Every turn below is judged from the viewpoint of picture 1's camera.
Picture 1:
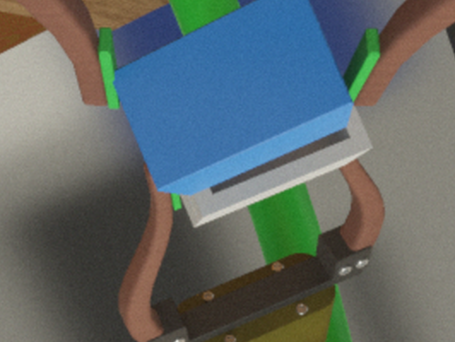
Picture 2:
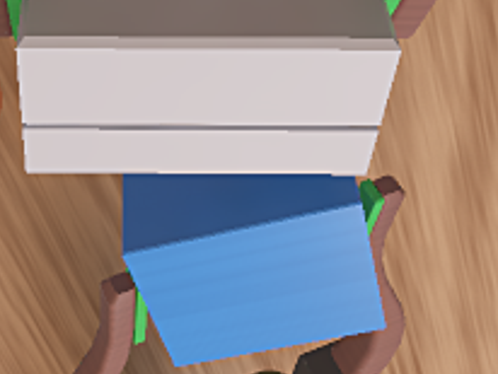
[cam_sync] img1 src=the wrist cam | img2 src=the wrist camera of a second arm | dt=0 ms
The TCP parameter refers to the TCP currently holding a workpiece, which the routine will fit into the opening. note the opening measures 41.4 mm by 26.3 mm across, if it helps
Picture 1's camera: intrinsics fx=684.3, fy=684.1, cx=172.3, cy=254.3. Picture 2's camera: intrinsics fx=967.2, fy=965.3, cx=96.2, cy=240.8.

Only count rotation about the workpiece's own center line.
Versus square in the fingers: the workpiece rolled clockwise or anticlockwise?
Anticlockwise
